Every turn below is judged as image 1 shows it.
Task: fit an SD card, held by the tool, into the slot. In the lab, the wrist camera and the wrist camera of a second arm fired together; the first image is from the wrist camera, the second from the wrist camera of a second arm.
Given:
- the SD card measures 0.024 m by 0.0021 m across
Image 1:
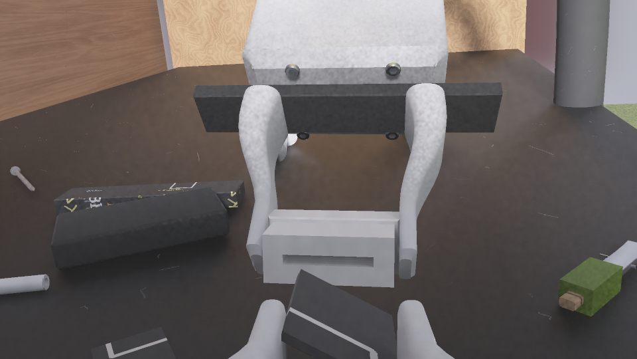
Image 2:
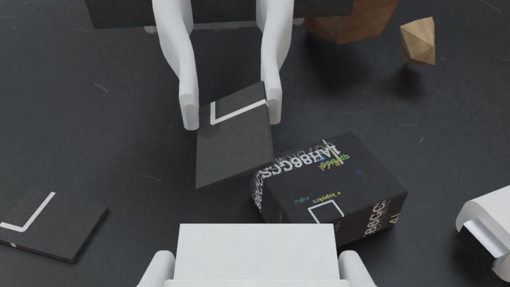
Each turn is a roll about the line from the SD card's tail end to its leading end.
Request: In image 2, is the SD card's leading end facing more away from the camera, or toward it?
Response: toward
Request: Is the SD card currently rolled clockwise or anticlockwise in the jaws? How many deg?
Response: clockwise, 28°
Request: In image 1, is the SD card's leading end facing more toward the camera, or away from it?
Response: away
